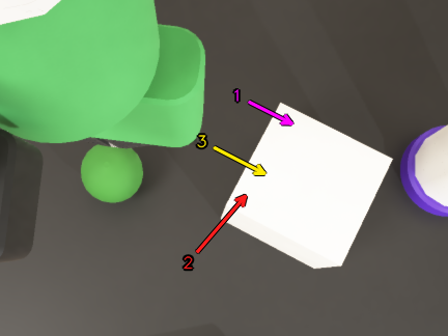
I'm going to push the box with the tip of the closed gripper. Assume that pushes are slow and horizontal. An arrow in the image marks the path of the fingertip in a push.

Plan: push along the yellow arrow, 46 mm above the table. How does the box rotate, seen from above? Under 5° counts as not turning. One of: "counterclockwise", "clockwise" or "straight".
straight

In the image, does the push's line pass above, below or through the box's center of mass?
Through it

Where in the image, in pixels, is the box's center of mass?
(298, 191)

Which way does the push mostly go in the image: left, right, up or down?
right
